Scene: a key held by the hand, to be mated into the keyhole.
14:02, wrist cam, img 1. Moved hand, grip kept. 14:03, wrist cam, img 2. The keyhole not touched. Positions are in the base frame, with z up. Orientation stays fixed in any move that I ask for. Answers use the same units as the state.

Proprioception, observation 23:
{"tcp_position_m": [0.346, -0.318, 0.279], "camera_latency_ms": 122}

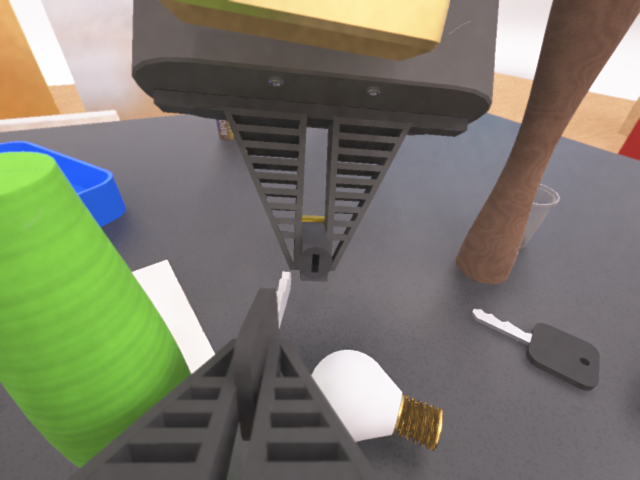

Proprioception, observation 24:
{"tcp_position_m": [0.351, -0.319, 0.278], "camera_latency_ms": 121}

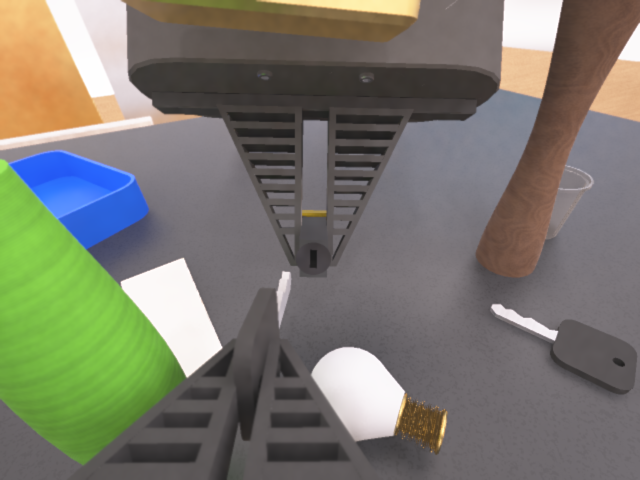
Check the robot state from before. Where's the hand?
[0.351, -0.319, 0.278]
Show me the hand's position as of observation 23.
[0.346, -0.318, 0.279]
